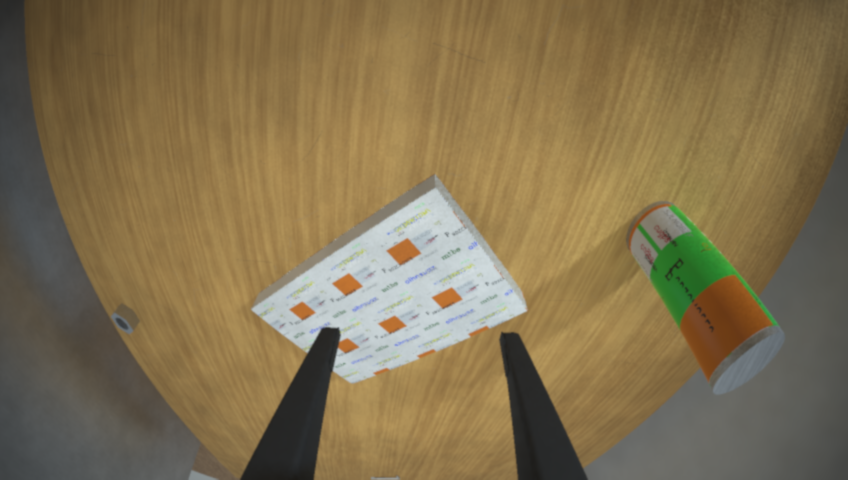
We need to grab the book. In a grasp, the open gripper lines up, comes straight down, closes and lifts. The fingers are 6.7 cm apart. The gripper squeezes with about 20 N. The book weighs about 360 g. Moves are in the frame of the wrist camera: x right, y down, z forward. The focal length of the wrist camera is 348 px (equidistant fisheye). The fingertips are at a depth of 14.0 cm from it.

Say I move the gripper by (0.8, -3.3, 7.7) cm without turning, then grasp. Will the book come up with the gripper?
No.

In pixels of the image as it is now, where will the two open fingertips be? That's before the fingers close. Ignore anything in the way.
(381, 247) and (487, 250)

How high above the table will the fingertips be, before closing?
2.2 cm

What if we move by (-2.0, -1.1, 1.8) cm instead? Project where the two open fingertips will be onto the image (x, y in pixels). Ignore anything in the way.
(307, 296) and (450, 302)

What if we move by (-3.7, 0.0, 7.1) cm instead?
(310, 300) and (416, 305)
